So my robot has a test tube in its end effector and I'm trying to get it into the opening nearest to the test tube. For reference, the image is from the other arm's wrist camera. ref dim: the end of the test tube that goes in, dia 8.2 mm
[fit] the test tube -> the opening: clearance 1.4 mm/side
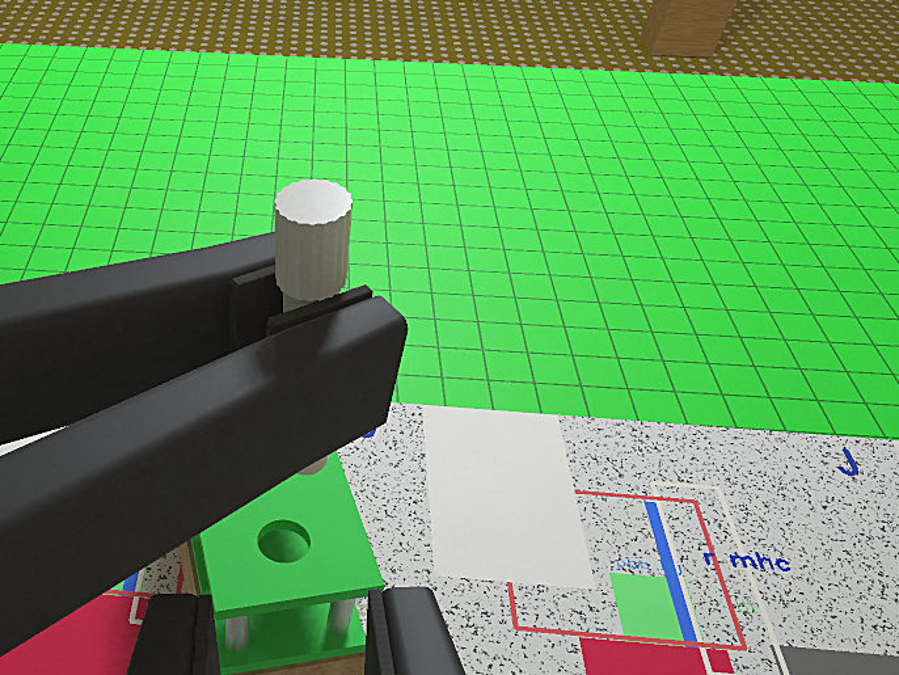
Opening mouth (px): (283, 541)
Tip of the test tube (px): (305, 459)
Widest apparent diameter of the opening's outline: 53 px
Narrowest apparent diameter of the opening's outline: 43 px
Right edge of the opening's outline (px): (310, 544)
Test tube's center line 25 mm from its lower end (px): (308, 362)
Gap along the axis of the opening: 22.4 mm
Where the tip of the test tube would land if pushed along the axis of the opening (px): (297, 531)
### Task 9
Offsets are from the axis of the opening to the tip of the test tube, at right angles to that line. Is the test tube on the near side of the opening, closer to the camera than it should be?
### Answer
No
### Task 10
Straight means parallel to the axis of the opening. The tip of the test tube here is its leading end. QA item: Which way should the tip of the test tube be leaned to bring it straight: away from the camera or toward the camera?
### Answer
The tip should be leaned 3.0° toward the camera.
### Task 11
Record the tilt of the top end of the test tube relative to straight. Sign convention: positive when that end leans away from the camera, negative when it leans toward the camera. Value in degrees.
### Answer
-3.0°
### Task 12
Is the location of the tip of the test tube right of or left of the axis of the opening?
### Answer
Right
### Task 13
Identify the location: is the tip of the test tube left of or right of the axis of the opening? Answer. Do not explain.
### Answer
Right
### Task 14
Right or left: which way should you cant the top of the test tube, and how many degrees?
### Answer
Right, 3.2 degrees
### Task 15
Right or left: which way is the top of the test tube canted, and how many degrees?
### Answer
Left, 3.2 degrees
